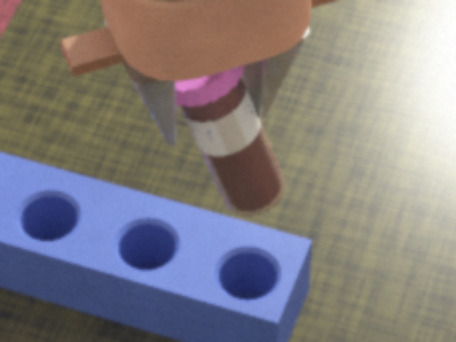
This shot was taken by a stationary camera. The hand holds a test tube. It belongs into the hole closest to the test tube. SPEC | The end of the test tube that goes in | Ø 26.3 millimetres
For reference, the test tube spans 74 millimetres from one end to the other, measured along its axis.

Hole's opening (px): [247, 273]
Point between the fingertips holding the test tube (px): [210, 117]
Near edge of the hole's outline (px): [248, 297]
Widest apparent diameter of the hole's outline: 59 px
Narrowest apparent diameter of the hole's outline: 48 px
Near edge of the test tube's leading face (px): [255, 214]
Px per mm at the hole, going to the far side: 1.8
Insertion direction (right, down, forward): [0.00, 0.51, 0.86]
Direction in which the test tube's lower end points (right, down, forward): [0.30, 0.58, 0.76]
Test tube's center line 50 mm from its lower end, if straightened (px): [256, 112]
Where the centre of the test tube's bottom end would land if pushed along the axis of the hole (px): [256, 280]
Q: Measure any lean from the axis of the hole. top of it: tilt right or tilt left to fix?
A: right
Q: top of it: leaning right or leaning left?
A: left
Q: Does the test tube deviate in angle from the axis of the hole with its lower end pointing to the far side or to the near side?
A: Near side
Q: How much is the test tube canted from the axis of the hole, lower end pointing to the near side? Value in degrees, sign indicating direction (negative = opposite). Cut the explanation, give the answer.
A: 7
